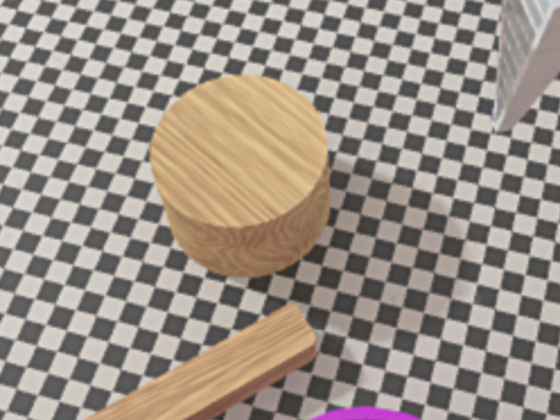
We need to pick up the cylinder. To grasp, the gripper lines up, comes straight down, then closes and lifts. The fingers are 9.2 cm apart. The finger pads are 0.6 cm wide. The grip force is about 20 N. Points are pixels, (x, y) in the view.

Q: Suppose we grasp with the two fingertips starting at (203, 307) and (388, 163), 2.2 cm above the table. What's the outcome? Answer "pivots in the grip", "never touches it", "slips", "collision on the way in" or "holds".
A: slips
